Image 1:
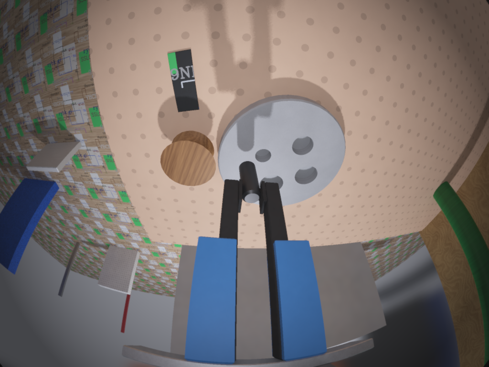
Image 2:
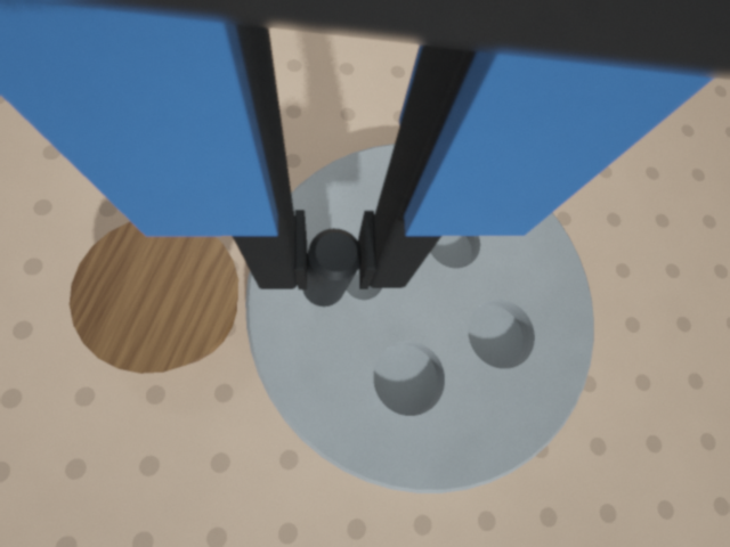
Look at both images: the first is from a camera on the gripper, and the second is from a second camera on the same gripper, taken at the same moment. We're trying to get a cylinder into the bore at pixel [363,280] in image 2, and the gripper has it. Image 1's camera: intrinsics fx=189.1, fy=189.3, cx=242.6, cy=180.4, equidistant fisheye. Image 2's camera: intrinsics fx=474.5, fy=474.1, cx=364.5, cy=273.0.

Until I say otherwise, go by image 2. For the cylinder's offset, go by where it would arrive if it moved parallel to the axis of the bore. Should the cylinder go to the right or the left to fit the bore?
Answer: It should go to the right.
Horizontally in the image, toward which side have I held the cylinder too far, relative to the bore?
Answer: The left.
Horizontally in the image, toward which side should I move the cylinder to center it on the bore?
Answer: The right.
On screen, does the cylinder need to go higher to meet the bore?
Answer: Yes
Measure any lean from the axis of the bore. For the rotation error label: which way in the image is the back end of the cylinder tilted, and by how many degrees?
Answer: Right, 3°
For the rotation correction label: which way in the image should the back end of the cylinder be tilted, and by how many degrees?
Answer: Left, 3°
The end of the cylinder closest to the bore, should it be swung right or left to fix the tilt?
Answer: It should be swung right.
